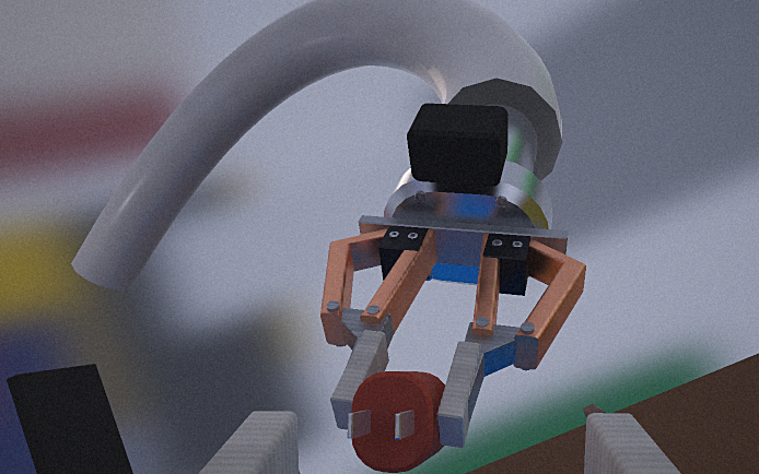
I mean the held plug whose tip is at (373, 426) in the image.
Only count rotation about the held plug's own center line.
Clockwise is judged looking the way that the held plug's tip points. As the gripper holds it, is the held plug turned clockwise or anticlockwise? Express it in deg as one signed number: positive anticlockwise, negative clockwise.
-8
